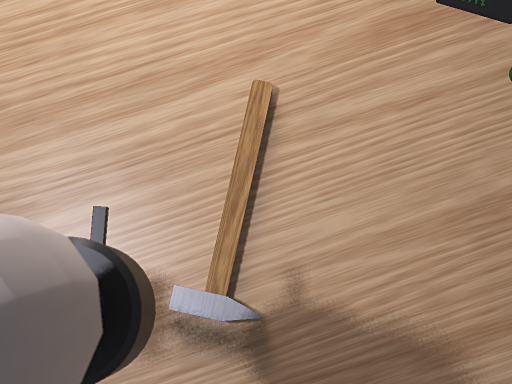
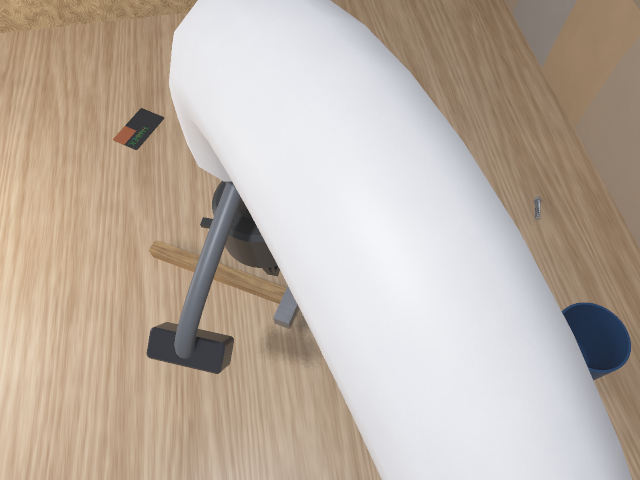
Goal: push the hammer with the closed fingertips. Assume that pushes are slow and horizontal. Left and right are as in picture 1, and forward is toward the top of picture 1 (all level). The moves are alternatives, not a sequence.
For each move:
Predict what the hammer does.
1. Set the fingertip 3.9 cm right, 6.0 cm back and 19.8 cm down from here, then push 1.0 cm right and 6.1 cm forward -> It slides along with almost no turn.
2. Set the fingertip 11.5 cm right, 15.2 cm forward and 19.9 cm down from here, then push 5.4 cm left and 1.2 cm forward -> It slides, and turns counterclockwise by about 15° (seen from above).
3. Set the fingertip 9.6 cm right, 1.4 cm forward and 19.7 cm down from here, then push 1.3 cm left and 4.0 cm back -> It slides, and turns clockwise by about 25° (seen from above).
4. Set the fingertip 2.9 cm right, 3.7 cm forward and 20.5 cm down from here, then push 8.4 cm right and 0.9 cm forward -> It slides, and turns clockwise by about 50° (seen from above).
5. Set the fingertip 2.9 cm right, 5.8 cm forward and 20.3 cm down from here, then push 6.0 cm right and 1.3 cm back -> It slides, and turns clockwise by about 40° (seen from above).
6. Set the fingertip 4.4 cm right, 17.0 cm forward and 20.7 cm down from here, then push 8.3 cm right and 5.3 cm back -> It slides, and turns clockwise by about 30° (seen from above).
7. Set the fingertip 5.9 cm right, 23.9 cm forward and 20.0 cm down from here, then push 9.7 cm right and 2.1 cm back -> It slides, and turns clockwise by about 15° (seen from above).
